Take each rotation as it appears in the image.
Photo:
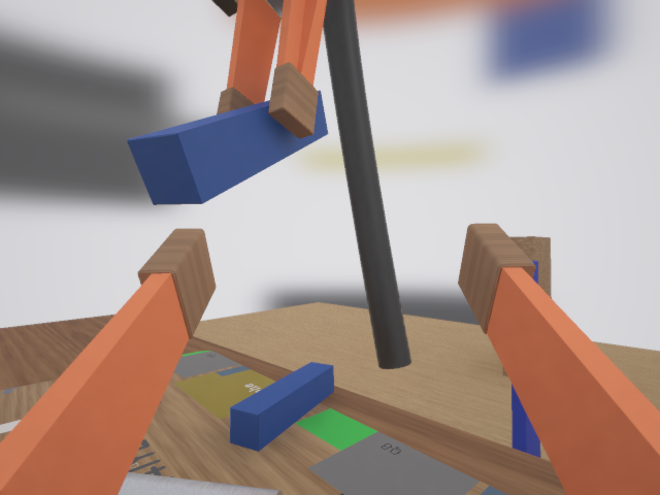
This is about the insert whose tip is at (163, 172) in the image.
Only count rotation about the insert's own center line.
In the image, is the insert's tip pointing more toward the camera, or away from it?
toward
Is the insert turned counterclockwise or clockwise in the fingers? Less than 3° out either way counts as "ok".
clockwise
